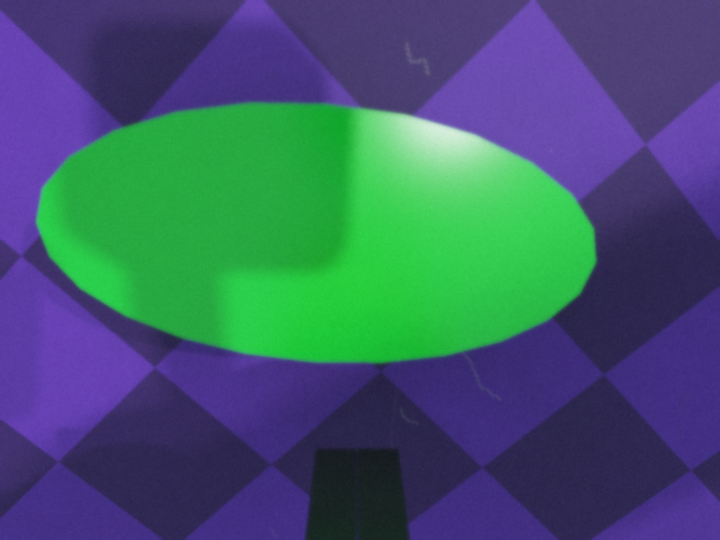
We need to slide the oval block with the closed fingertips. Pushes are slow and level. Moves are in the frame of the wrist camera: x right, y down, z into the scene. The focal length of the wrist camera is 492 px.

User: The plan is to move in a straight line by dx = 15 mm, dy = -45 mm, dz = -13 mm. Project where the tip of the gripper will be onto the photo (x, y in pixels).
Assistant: (431, 274)

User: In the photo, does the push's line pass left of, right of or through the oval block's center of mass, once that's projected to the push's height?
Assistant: Right of it

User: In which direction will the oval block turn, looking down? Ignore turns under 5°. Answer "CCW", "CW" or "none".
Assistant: CCW
